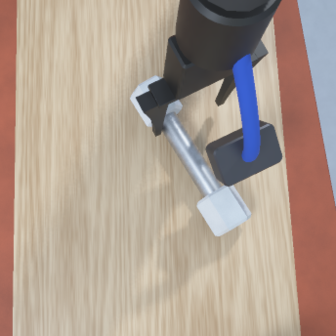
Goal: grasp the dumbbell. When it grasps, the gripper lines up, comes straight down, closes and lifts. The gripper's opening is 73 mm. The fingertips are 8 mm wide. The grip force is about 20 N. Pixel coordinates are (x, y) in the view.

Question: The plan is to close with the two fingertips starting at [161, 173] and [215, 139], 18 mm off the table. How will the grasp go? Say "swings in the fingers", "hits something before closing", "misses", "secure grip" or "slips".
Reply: secure grip
